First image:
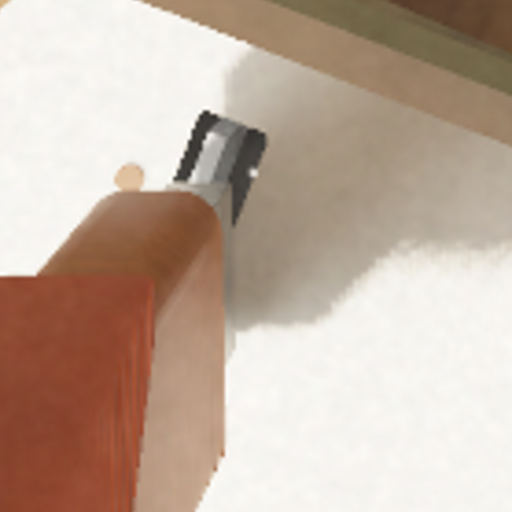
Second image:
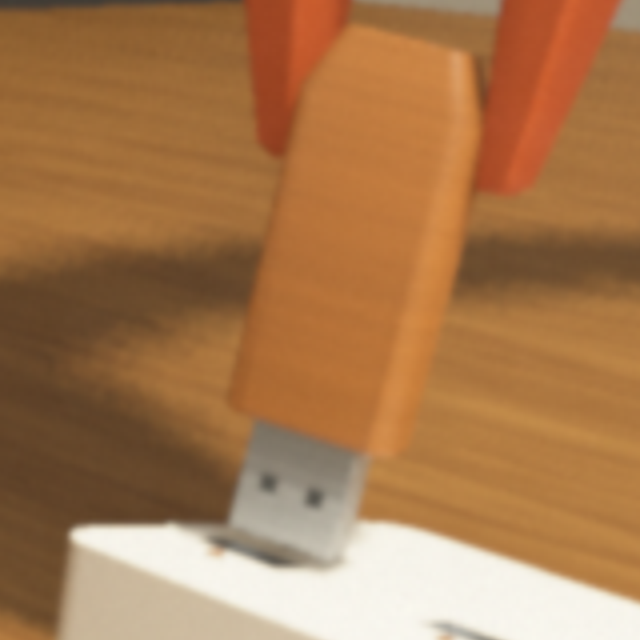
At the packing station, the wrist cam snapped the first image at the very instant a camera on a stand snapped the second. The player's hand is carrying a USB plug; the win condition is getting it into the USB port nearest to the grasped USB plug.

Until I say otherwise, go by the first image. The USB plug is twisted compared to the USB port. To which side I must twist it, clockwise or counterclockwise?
Clockwise
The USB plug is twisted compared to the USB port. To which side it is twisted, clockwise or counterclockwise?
Counterclockwise
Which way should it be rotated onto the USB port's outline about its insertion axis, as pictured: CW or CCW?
CW
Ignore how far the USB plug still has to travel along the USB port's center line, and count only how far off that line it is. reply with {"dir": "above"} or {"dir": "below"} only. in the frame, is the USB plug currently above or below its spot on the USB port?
{"dir": "below"}
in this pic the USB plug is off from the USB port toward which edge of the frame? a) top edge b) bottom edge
b
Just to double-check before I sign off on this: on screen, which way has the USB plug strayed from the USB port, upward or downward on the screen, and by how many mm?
Downward, 3.6 mm
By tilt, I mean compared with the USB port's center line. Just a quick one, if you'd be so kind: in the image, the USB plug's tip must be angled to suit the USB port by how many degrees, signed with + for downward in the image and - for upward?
+5.0°
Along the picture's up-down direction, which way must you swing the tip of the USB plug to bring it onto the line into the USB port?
Downward
